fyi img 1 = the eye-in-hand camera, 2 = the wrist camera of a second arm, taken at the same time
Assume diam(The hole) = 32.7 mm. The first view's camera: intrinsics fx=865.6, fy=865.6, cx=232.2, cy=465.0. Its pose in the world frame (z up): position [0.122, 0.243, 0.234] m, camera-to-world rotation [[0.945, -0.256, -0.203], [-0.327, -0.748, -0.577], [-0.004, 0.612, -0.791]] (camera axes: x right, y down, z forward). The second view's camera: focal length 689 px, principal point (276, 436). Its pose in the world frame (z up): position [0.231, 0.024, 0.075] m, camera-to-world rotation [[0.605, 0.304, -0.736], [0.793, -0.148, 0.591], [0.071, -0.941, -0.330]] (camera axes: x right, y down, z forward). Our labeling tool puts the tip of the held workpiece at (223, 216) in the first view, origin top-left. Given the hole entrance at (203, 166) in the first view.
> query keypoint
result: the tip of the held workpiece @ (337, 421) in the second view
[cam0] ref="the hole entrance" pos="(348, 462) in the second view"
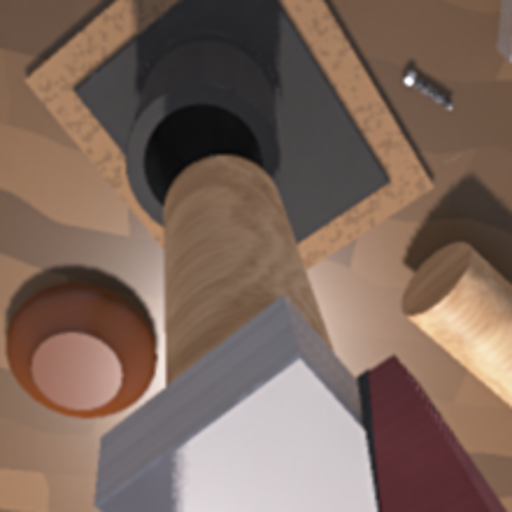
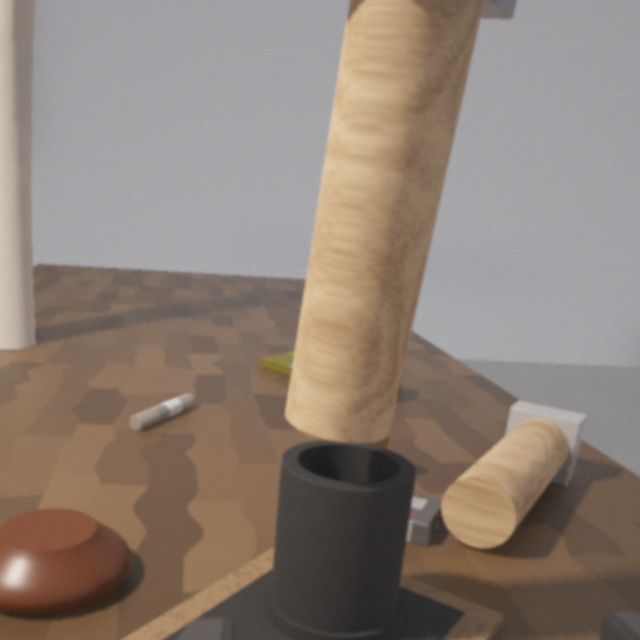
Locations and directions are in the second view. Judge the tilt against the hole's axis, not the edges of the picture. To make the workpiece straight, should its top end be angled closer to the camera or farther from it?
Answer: It should be angled farther from the camera.

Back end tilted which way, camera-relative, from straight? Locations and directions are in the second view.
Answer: Toward the camera.

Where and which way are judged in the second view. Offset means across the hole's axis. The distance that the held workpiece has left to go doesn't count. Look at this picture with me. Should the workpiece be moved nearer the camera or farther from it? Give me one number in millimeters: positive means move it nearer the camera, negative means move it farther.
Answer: -8.6 mm

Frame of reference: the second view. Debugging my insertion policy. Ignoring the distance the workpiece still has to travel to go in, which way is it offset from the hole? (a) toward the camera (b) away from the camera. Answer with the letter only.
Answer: a

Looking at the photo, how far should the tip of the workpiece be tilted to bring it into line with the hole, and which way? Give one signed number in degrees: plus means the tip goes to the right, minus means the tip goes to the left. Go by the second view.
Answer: 4°

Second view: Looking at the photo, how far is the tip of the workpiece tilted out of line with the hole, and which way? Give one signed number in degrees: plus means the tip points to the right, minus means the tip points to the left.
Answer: -4°

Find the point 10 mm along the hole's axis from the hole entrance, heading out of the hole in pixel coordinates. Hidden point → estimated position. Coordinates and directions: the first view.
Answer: (201, 178)

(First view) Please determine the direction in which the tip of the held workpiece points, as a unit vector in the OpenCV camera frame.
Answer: [-0.07, -0.57, 0.82]

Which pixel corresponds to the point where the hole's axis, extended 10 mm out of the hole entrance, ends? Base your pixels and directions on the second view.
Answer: (351, 432)

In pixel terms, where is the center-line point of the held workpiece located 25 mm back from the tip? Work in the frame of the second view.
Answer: (352, 340)

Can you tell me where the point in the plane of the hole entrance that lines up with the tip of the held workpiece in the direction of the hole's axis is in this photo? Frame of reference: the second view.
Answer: (332, 470)

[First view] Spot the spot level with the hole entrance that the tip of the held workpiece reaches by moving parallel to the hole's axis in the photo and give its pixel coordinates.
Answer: (224, 194)

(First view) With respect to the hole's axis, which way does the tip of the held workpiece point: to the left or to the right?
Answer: Left
